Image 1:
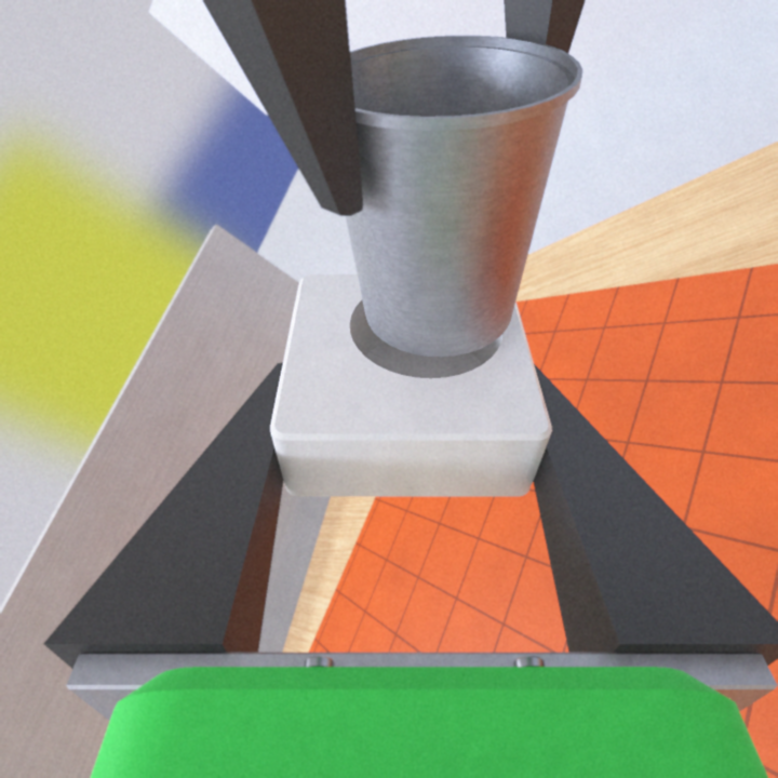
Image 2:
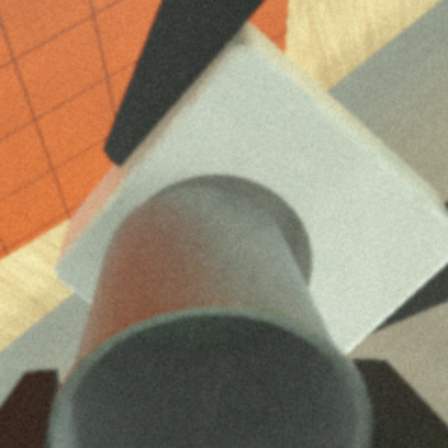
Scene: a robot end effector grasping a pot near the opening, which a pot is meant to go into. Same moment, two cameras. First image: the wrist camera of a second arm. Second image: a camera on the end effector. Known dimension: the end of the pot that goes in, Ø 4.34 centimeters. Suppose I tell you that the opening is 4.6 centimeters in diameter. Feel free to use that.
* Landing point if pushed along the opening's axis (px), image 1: (436, 318)
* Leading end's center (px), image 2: (196, 275)
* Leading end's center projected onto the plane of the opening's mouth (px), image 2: (196, 267)
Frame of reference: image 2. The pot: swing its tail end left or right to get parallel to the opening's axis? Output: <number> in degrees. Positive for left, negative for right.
+2.3
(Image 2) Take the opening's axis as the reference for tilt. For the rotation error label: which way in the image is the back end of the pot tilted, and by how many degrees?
Right, 2.3°
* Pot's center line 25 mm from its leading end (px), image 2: (200, 332)
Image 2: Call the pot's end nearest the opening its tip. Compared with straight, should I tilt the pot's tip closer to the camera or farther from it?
Farther from the camera.
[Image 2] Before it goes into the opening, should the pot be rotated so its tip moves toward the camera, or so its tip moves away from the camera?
It should be rotated so its tip moves away from the camera.
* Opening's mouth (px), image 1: (426, 323)
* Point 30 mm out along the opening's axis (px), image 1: (432, 233)
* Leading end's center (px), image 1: (438, 306)
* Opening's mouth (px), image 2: (214, 268)
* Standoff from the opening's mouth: 4.4 mm
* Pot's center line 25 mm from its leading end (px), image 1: (439, 230)
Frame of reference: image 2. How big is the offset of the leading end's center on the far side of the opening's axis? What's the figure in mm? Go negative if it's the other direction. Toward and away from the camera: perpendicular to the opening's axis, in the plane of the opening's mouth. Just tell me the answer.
-0.4
